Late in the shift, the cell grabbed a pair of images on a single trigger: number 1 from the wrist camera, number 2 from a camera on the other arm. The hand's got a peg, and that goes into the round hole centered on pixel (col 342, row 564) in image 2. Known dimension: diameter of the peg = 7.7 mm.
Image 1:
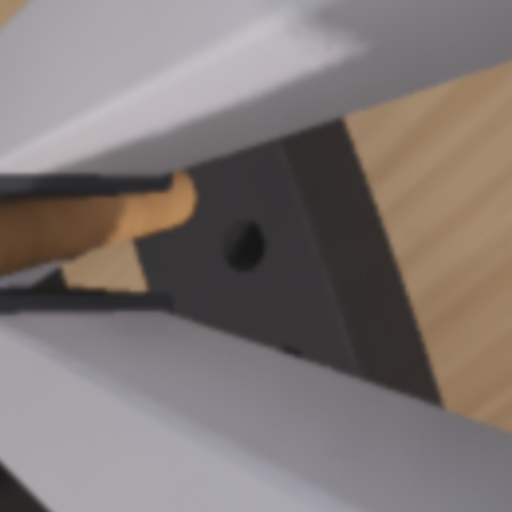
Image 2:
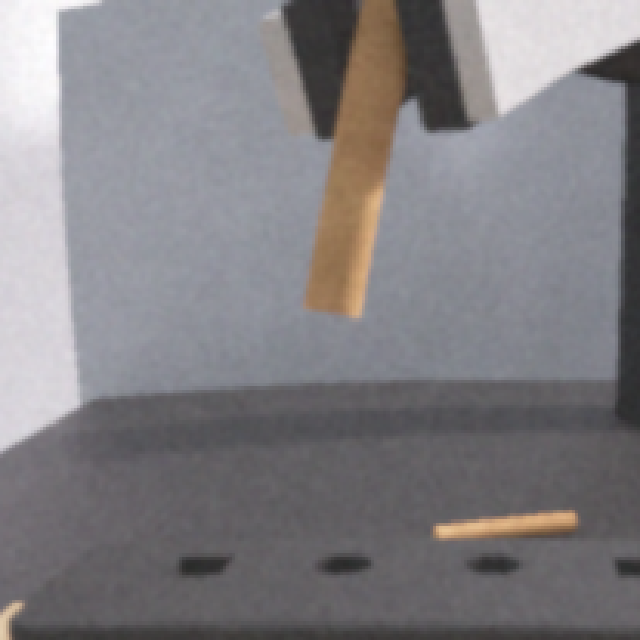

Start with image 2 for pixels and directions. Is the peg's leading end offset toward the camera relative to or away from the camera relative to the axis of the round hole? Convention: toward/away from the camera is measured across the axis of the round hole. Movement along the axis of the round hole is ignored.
Away
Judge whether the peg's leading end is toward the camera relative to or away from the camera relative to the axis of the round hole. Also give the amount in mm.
Away, 12 mm
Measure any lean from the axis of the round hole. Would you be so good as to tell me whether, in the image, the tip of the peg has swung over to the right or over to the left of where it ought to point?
It has swung 12° over to the left.
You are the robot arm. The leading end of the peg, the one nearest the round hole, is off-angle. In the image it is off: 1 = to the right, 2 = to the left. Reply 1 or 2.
2
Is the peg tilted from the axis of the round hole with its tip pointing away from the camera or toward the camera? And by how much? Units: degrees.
Toward, 2°
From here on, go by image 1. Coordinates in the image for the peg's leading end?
(167, 194)
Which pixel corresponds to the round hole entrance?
(243, 245)
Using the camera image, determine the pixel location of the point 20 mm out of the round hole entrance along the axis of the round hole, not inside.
(162, 246)
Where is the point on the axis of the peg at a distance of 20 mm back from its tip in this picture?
(82, 217)
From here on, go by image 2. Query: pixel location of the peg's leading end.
(331, 312)
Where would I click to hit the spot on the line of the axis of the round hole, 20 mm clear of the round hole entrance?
(334, 414)
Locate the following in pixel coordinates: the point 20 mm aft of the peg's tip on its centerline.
(358, 168)
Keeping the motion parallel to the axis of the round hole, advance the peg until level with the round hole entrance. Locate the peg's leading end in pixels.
(341, 536)
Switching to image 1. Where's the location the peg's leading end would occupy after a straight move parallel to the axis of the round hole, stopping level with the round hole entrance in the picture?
(301, 200)
